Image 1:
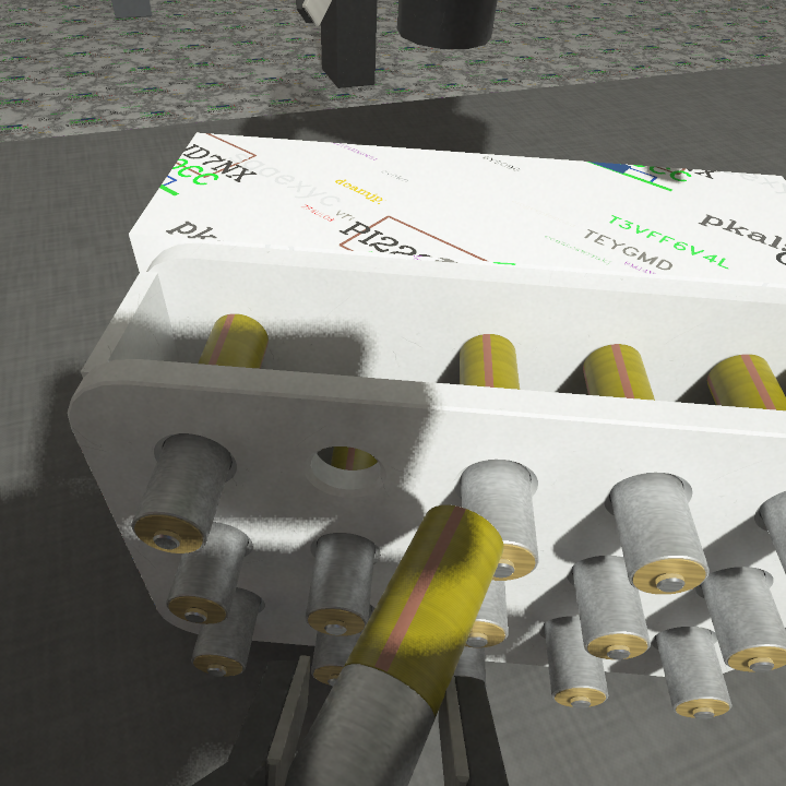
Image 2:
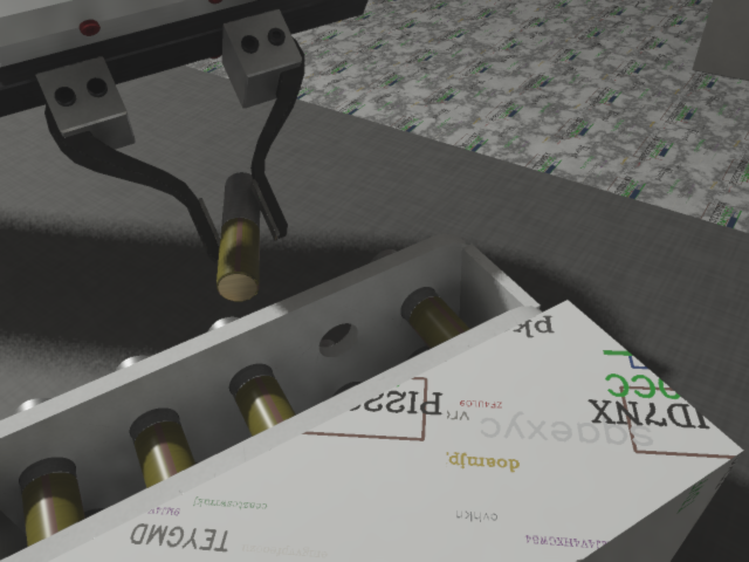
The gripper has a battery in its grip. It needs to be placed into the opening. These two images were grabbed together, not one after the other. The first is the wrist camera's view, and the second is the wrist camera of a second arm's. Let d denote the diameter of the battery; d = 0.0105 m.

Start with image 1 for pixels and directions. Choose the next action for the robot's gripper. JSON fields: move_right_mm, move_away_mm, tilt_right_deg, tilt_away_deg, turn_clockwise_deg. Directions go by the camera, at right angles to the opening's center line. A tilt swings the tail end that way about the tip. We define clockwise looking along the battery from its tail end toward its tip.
{"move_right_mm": -17.0, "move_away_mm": 10.3, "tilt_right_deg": 22, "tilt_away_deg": 1, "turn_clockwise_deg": 0}
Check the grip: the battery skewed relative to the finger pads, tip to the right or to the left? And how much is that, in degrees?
22 deg right
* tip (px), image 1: x=464, y=532
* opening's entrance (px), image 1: x=345, y=473
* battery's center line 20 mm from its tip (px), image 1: x=395, y=677
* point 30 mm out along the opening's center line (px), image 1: x=316, y=669
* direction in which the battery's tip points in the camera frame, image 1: [0.44, -0.62, 0.65]
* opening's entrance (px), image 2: x=330, y=328
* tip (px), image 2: x=237, y=287
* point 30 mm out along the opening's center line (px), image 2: x=284, y=262
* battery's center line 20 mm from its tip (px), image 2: x=240, y=236
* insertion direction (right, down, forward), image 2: [0.48, 0.58, -0.66]
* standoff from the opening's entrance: 1.57 cm
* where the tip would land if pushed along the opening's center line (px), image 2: x=260, y=327
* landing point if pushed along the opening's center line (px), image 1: x=462, y=437
